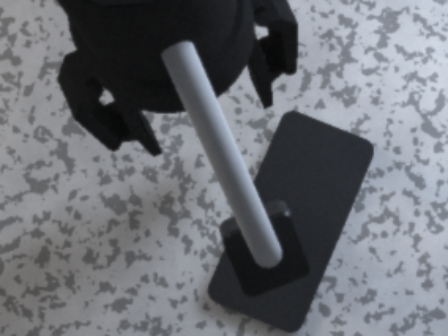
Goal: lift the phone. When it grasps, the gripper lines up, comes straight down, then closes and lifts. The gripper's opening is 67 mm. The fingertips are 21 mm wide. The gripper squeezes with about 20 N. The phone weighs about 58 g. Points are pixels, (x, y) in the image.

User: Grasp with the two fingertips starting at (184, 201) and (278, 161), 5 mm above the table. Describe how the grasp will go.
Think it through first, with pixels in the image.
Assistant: Way in: a finger hits the phone at (280, 141).
Answer: A finger hits the phone on the way in.
